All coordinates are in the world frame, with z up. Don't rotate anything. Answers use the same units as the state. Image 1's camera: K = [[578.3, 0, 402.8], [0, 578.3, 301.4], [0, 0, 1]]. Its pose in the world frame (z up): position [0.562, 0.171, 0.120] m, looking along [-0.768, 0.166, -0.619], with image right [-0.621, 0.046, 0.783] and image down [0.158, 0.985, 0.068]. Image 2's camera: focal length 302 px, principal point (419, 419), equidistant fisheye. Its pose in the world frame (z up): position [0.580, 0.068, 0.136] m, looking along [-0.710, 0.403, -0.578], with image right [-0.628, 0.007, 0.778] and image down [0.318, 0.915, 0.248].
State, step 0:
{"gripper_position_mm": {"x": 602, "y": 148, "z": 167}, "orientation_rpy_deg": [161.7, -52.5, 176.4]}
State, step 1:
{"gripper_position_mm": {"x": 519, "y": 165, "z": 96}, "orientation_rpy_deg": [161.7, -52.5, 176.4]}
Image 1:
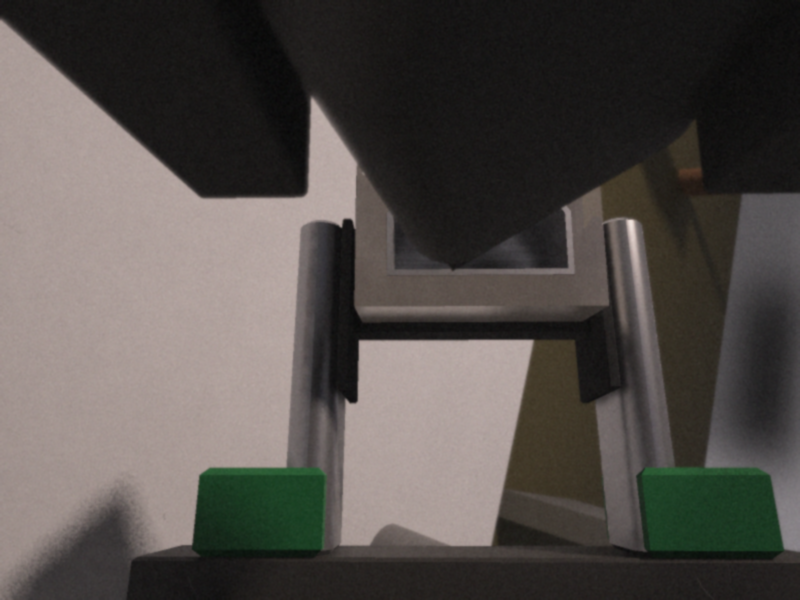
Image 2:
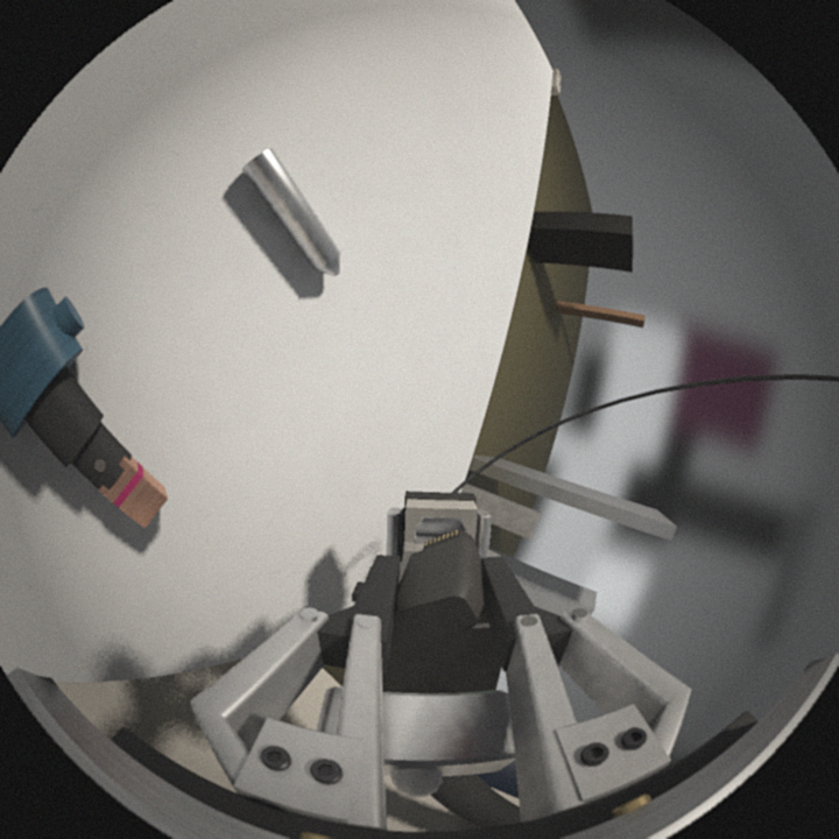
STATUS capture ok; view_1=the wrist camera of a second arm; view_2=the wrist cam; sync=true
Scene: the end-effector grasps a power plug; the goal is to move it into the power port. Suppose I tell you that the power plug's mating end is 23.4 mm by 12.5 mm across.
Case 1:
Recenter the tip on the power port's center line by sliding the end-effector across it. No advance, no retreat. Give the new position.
{"x": 520, "y": 165, "z": 94}
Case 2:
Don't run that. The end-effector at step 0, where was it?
{"x": 602, "y": 148, "z": 167}
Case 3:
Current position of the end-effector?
{"x": 519, "y": 165, "z": 96}
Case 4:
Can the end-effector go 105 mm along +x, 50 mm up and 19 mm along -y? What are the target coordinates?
{"x": 624, "y": 146, "z": 146}
